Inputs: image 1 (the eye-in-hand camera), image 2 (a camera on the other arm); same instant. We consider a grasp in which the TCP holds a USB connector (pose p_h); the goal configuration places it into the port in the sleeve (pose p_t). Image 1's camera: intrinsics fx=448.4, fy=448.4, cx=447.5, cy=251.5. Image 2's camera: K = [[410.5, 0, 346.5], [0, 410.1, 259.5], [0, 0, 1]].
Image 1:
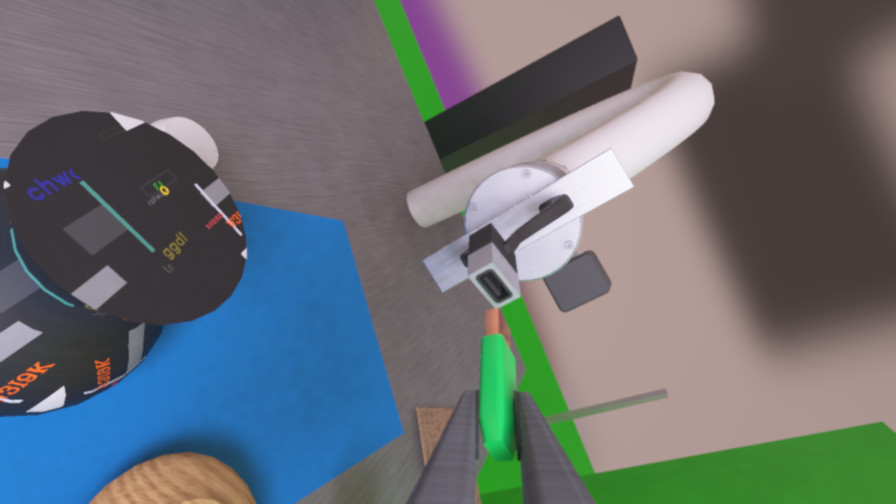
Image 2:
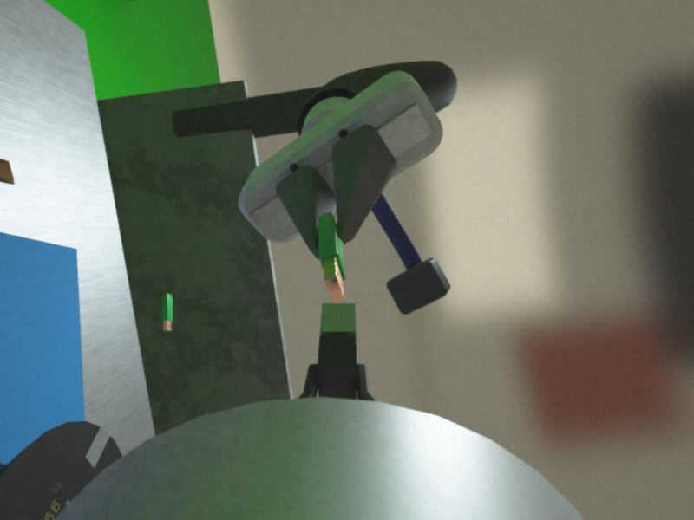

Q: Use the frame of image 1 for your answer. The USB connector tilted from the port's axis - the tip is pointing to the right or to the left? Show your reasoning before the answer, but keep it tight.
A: Tip at (497, 320)
30 mm back along its center line: (498, 399)
If it were straight, that would be at (501, 392)
The difference has a component of 3.3 px to the left
At about 3.57 px/mm, that's 3.3 / 3.57 = 0.9 mm
Its back end leans asin(0.9 / 30) = 2° that way, so its tip points to the right
=> Right
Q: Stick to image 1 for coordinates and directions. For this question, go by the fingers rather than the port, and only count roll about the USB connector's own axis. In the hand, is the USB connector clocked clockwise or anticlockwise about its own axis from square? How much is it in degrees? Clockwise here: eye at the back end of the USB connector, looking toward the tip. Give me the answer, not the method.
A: Anticlockwise, 21 deg
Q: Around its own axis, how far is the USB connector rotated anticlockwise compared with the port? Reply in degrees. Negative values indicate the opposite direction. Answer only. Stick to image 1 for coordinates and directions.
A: -13
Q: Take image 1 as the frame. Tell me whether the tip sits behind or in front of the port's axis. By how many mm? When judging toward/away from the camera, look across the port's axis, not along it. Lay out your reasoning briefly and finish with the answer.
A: Image 1: tip at (497, 320), port at (494, 286)
Image 2: tip at (334, 290), port at (338, 324)
Let g be the gap along the axis, d the offset away from image 1's camera, and s the offset to the right in image 1
s ≈ 0.7 mm
In image 1 it looks 11.4 mm out along the axis: 0.6 g + 0.8 d = 11.4
In image 2 it looks -1.8 mm across the axis (right is positive): -0.54 d + 0.84 s = -1.8
Solving: g = 13.1 mm, d = 4.4 mm
=> Behind, 4.4 mm
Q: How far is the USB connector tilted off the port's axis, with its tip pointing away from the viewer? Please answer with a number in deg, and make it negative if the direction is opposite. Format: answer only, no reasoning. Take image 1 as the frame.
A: -6
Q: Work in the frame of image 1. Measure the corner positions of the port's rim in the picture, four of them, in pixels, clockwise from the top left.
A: (478, 277), (490, 271), (510, 295), (498, 301)
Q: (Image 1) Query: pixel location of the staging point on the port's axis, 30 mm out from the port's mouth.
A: (497, 347)
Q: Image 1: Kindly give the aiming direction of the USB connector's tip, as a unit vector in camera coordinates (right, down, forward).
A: [0.08, -0.62, 0.78]
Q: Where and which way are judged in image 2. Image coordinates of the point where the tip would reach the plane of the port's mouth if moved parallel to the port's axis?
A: (333, 315)
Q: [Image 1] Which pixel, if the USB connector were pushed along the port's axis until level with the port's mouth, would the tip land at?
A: (496, 296)
